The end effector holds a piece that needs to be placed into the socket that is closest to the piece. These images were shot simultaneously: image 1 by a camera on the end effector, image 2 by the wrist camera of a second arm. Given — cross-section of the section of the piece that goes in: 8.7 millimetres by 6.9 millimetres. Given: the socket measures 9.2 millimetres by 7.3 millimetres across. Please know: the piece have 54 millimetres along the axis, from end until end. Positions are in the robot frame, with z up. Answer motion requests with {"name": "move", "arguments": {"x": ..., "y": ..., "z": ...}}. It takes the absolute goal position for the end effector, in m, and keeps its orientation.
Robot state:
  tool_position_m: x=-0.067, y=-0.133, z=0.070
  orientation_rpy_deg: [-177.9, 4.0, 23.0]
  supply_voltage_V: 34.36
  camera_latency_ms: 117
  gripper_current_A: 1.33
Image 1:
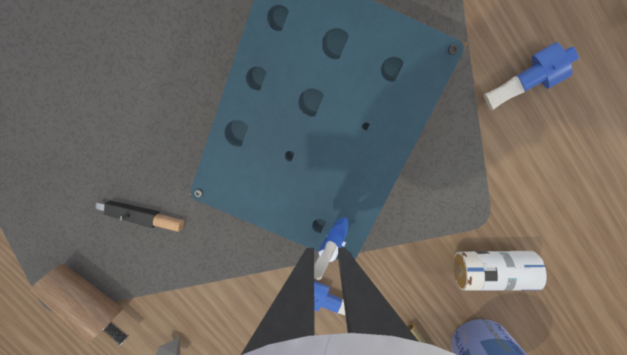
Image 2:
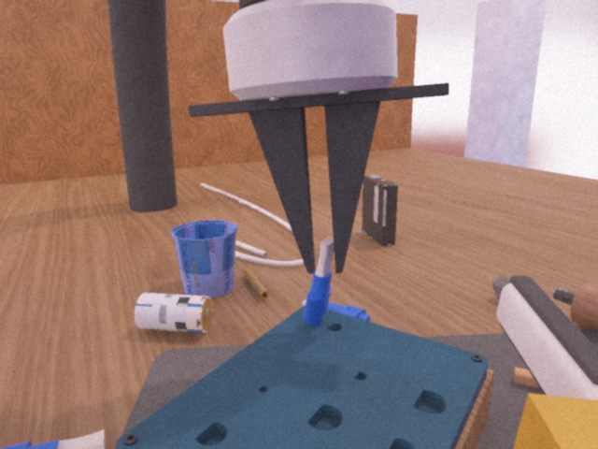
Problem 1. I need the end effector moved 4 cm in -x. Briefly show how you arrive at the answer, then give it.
Now at x=-0.067, y=-0.133, z=0.070
Move by x=-0.040, y=0.000, z=0.000
x: -0.067 - 0.040 = -0.107
y: -0.133 + 0.000 = -0.133
z: 0.070 + 0.000 = 0.070
Answer: {"name": "move", "arguments": {"x": -0.107, "y": -0.133, "z": 0.070}}
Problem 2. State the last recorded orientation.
[-177.9, 4.0, 23.0]
